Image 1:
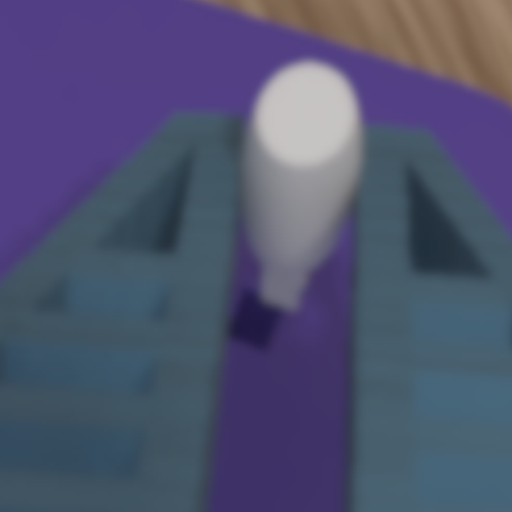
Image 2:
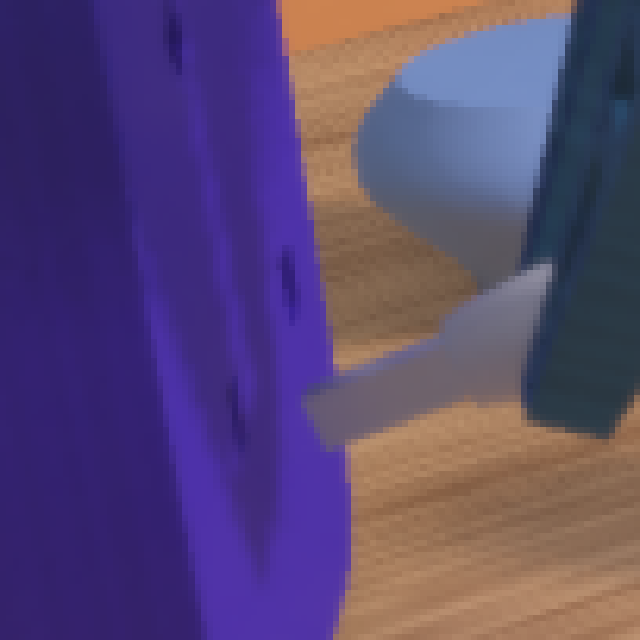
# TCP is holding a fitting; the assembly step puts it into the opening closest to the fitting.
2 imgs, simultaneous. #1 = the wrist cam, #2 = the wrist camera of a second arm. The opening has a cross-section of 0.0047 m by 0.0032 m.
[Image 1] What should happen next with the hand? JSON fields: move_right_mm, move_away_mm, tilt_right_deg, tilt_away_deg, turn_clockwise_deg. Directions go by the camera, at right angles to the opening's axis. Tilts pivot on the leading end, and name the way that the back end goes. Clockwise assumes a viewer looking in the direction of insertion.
{"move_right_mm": -1.8, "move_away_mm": 0.2, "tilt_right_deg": 1, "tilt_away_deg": 17, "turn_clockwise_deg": 1}
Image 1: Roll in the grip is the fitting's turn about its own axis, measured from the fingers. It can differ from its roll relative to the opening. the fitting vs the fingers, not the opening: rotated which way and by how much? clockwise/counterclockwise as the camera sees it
clockwise, 15°
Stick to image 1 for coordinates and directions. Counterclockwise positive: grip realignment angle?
+15°
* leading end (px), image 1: x=287, y=279
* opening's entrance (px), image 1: x=256, y=316
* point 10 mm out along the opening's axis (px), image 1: x=269, y=236
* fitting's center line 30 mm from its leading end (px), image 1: x=305, y=122
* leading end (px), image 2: x=315, y=419
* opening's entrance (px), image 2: x=237, y=416
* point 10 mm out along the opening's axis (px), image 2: x=382, y=402
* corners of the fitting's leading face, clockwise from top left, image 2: x=305, y=386, x=331, y=438, x=326, y=453, x=300, y=400
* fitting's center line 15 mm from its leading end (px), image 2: x=517, y=341
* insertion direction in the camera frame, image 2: [-0.99, 0.09, 0.10]
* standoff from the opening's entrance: 5.6 mm
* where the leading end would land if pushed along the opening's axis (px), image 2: x=234, y=427
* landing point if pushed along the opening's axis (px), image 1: x=279, y=323
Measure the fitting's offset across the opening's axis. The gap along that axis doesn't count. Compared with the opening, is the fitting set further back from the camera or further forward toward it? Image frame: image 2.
Further forward
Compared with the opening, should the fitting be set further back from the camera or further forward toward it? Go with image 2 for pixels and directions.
Further back
